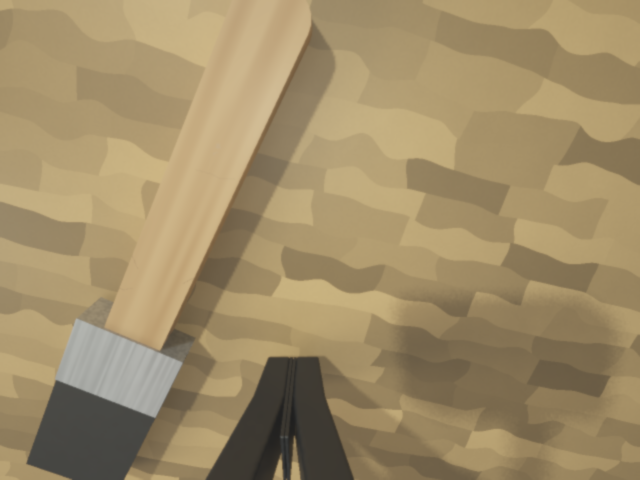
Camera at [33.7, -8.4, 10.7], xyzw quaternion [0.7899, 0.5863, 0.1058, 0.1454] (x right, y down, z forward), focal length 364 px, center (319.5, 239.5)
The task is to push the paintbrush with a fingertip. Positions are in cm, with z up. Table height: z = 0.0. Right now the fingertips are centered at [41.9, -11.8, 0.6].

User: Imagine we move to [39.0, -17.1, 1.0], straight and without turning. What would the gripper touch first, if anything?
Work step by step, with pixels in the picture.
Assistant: Path of the gripper's tip: [293, 376] to [110, 355]
Height above the table: 0.6 cm to 1.0 cm
After 2.6 cm, a finger hits the paintbrush at [181, 362].
Answer: The paintbrush
